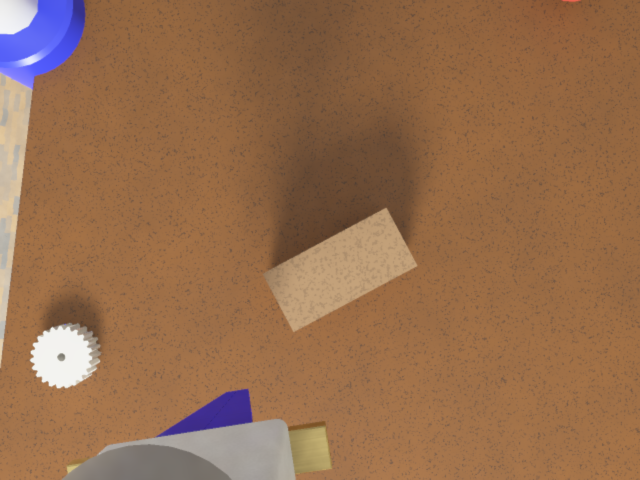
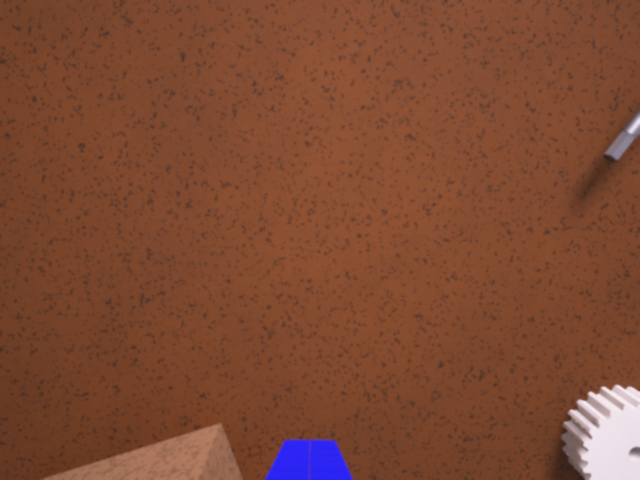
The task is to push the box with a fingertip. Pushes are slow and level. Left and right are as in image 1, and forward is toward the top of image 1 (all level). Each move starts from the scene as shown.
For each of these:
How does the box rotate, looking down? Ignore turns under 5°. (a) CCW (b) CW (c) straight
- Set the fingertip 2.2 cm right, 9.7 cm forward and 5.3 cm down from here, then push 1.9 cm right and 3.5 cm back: a
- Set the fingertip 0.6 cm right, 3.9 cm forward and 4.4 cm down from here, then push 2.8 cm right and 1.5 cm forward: c
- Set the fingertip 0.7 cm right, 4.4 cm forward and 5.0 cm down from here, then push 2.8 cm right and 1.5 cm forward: c
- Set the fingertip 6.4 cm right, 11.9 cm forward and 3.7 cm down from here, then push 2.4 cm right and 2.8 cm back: b
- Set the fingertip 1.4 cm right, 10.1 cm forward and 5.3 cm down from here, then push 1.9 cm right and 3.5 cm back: a
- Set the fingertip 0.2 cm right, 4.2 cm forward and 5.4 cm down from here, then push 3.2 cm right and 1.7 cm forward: c
